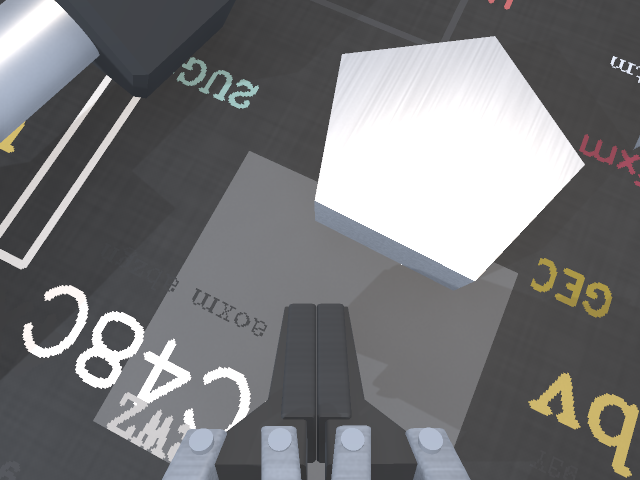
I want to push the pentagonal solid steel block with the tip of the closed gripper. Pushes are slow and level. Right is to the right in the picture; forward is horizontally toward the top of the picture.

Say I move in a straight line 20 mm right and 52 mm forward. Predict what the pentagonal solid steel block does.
It slides, and turns clockwise by about 15° (seen from above).

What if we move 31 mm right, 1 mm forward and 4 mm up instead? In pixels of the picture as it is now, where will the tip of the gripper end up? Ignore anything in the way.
[428, 322]
